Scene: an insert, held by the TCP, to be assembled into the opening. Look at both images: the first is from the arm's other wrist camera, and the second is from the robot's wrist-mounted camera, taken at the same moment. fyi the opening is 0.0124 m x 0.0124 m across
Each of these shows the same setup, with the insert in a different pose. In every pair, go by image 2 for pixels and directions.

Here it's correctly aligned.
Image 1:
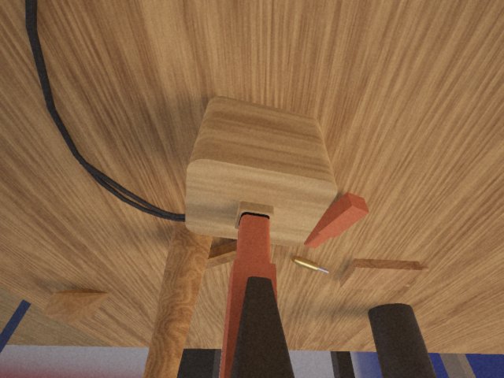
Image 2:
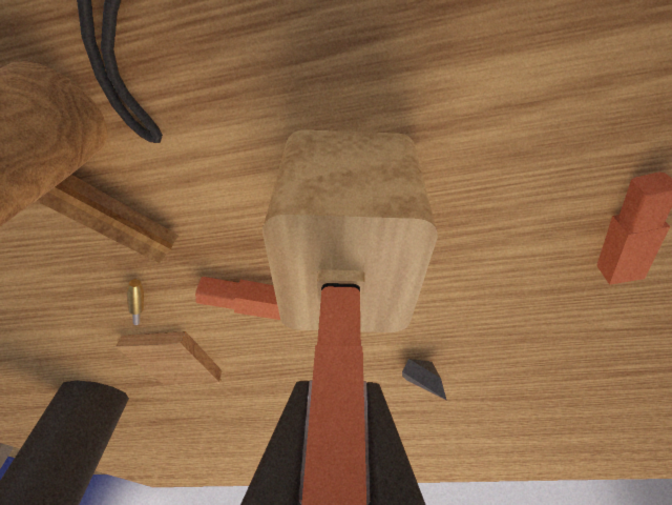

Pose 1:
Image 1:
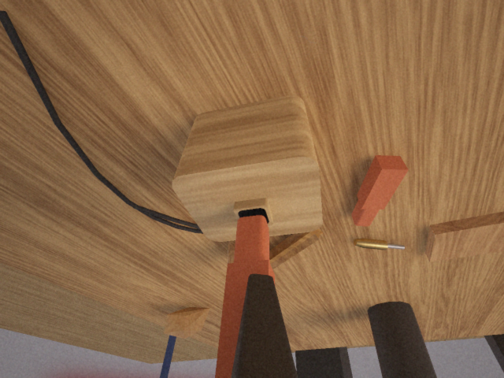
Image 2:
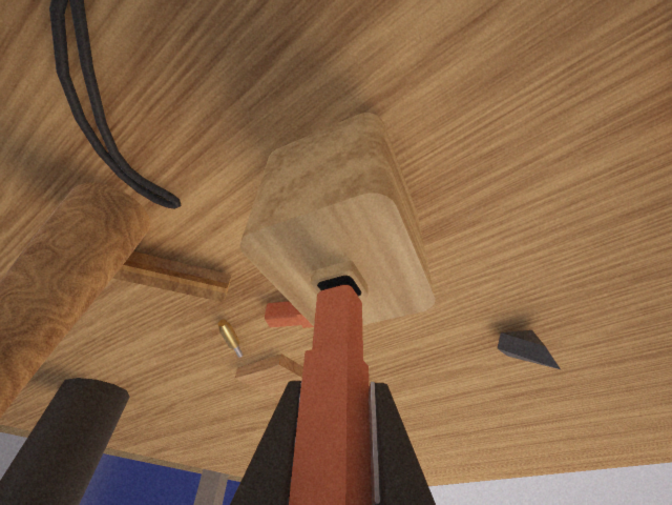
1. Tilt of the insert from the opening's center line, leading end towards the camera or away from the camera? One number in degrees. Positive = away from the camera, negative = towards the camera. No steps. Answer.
0

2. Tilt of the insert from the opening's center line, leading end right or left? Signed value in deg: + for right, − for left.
0

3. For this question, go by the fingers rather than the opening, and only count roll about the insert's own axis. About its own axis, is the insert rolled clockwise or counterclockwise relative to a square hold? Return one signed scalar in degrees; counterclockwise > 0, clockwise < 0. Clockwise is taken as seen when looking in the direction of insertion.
26

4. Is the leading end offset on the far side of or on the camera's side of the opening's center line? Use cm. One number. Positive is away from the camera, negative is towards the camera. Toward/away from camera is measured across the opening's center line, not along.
0.00

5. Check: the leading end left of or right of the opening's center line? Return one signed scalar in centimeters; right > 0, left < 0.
0.01
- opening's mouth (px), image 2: [339, 289]
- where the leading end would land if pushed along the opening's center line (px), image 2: [340, 289]

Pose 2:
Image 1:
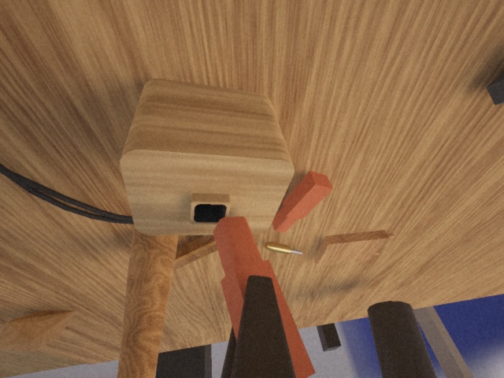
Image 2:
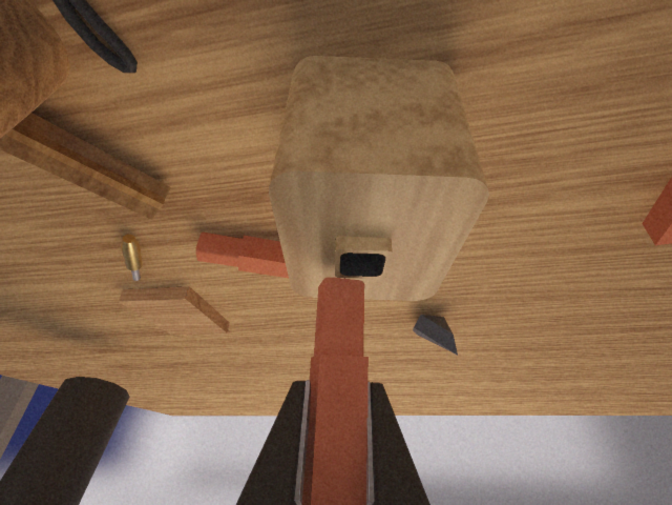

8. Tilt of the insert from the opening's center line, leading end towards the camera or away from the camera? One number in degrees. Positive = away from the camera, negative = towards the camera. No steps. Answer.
-12

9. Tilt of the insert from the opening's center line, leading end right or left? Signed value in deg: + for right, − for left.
1

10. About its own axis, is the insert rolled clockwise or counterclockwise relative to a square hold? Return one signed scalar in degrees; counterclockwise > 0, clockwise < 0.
-13

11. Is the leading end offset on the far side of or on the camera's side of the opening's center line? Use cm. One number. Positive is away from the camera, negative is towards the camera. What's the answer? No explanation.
0.82

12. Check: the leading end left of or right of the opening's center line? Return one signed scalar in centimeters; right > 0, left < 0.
-0.60
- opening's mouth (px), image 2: [362, 265]
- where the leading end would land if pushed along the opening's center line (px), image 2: [341, 279]
